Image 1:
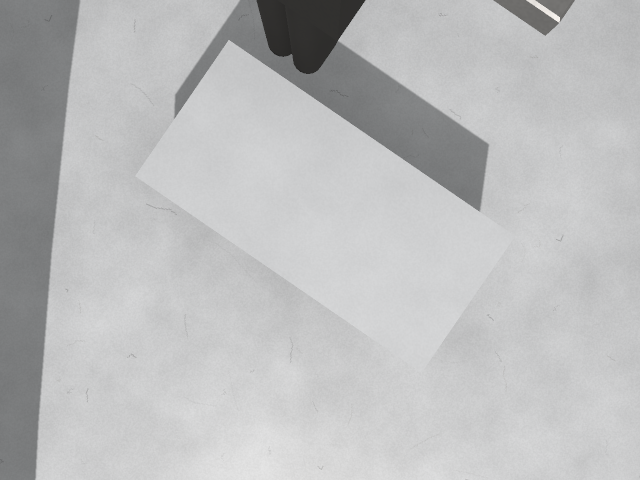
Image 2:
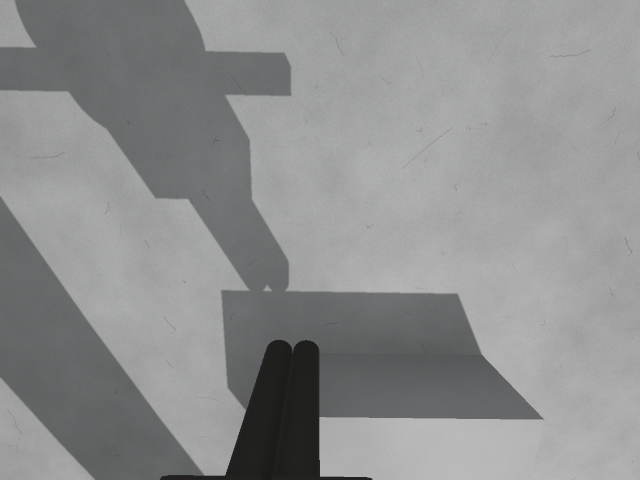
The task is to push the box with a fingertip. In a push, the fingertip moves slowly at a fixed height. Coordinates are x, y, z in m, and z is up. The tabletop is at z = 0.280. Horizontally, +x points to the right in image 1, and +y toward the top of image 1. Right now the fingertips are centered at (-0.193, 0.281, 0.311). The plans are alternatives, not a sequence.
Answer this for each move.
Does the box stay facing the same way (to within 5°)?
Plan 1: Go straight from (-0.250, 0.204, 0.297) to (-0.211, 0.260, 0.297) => No
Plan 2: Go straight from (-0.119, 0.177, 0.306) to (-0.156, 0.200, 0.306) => Yes
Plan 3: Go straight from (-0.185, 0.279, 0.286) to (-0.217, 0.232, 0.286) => No
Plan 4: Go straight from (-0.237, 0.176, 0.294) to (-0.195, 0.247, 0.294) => No
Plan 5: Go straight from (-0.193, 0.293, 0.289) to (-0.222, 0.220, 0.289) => No
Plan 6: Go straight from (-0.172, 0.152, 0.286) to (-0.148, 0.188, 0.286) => No
